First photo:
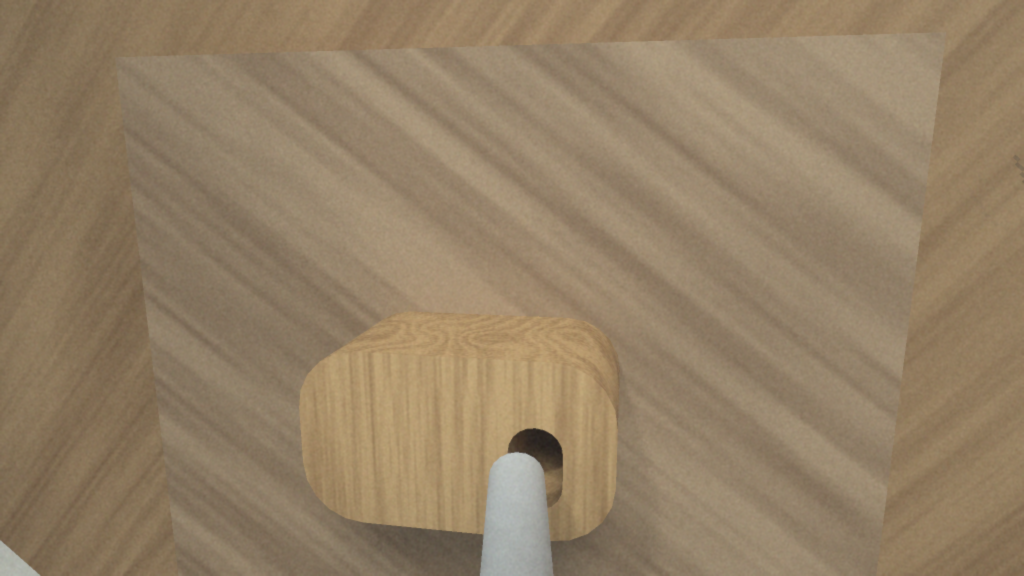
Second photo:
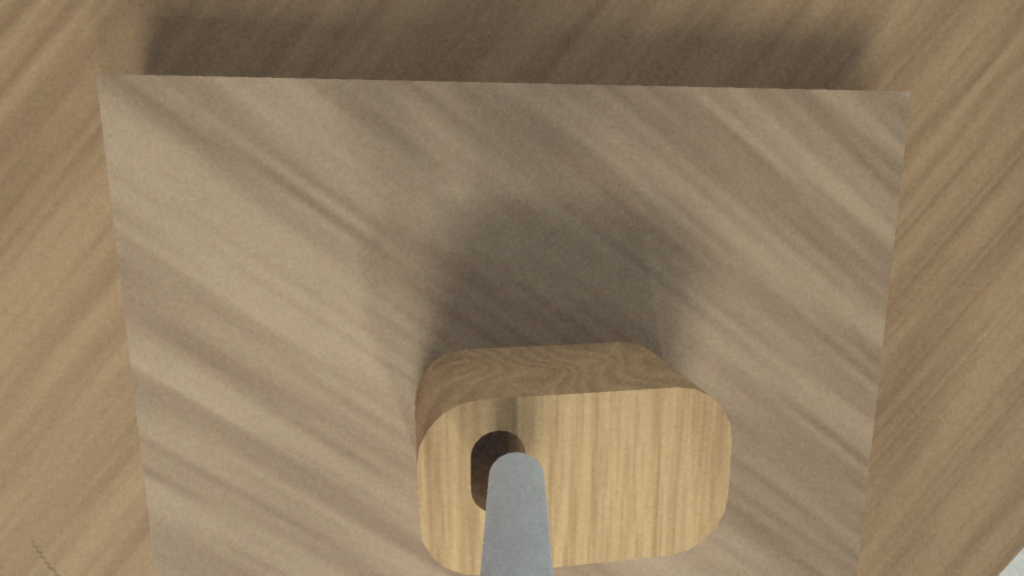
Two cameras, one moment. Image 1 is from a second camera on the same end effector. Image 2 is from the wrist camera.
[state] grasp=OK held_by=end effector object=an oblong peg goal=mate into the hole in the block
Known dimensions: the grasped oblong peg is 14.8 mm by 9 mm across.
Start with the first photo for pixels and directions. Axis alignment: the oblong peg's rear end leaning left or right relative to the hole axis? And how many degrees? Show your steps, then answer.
Tip at (516, 492)
20 mm back along its center line: (516, 570)
If it were straight, that would be at (491, 570)
The difference has a component of 24.4 px right
At about 7.63 px/mm, that's 24.4 / 7.63 = 3.2 mm
Its rear end leans asin(3.2 / 20) = 9° that way, so its tip points left
Answer: 9 degrees right
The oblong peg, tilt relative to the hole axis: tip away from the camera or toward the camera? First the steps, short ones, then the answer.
Tip at (516, 492)
20 mm back along its center line: (516, 570)
If it were straight, that would be at (491, 570)
The difference has a component of 6.9 px toward the camera
At about 6.57 px/mm, that's 6.9 / 6.57 = 1.1 mm
Its rear end leans asin(1.1 / 20) = 3° that way, so its tip points away from the camera
Answer: away
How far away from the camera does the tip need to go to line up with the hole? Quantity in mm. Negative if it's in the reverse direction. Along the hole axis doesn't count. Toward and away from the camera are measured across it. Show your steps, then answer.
The first photo: tip at (516, 492), hole at (535, 469)
The second photo: tip at (516, 492), hole at (498, 472)
Let g be the gap along the axis, d the offset away from the first photo's camera, and s the offset to the right in the first photo
s ≈ -1.8 mm
In the first photo it looks 4.4 mm out along the axis: 0.48 g + 0.88 d + 0.01 s = 4.4
In the second photo it looks 4.0 mm out along the axis: 0.47 g - 0.76 d - 0.45 s = 4.0
Solving: g = 7.9 mm, d = 0.7 mm
Answer: -0.7
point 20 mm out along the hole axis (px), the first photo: (515, 535)
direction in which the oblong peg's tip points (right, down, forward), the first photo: [0.00, -0.19, 0.98]
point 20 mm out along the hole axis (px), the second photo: (517, 537)
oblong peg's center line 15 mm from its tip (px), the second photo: (516, 547)
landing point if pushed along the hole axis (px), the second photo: (509, 470)
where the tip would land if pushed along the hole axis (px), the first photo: (524, 469)
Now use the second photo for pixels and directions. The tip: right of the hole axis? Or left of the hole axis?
right
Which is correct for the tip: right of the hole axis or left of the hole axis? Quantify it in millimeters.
1.9 mm right
